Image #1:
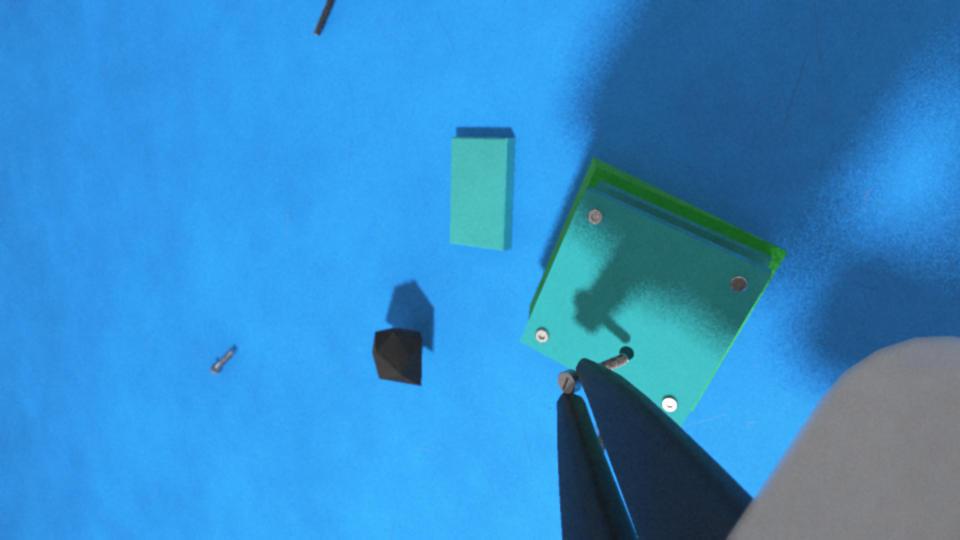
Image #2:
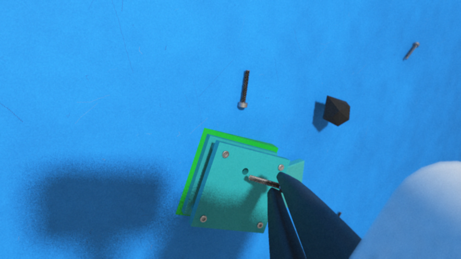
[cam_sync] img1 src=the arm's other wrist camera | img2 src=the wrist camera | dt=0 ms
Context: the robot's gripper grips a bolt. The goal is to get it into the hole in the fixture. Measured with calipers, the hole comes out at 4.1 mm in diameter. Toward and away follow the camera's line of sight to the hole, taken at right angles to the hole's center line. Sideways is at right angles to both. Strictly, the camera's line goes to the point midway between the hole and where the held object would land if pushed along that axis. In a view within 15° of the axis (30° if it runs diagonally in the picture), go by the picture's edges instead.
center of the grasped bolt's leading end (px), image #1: x=623, y=358
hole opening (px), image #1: x=626, y=353
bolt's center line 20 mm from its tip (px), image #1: x=571, y=380
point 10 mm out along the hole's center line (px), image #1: x=619, y=367
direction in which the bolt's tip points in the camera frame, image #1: [0.77, -0.18, 0.61]
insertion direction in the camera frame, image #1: [0.40, -0.25, 0.88]
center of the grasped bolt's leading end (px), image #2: x=250, y=177
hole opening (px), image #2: x=245, y=171
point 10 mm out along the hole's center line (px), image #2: x=253, y=178
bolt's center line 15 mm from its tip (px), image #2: x=273, y=184
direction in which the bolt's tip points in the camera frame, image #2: [-0.79, -0.15, 0.59]
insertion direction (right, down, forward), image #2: [-0.42, -0.23, 0.88]
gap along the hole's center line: 6.4 mm
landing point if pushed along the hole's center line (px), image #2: x=244, y=173
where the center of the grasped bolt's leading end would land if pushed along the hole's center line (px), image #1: x=628, y=350
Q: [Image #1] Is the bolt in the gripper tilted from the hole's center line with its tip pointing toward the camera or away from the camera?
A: toward
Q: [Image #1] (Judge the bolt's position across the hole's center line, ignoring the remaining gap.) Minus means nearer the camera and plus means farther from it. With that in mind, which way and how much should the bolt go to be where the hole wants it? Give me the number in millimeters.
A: +1.1 mm
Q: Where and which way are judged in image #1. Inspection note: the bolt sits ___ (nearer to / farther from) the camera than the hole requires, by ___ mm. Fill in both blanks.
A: Nearer to, 1.1 mm
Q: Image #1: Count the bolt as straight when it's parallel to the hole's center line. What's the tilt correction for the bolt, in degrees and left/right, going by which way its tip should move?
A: 25° left
